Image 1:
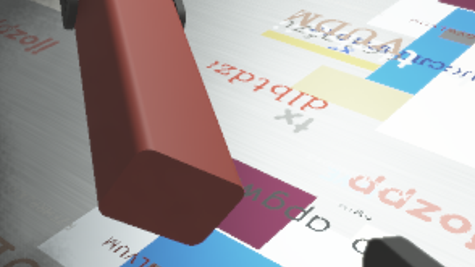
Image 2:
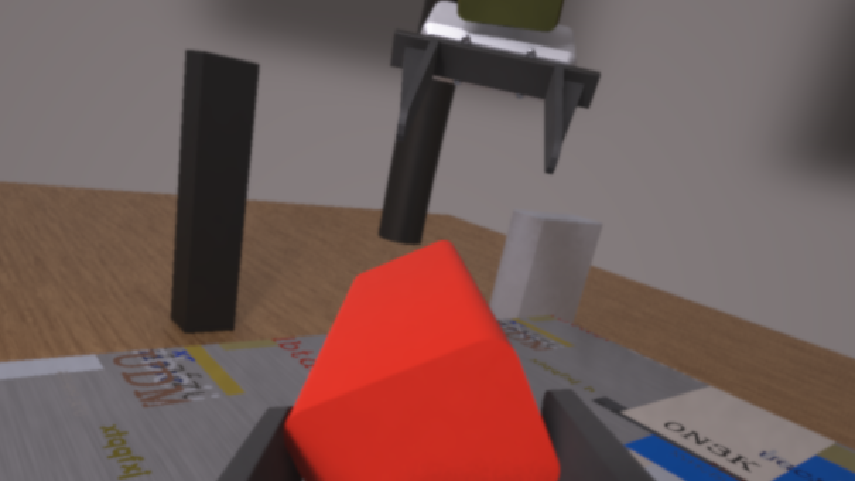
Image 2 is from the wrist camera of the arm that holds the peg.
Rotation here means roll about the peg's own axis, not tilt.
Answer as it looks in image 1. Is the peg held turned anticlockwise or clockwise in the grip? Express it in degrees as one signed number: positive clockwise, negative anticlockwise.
19
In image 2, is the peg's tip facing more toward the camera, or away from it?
Away
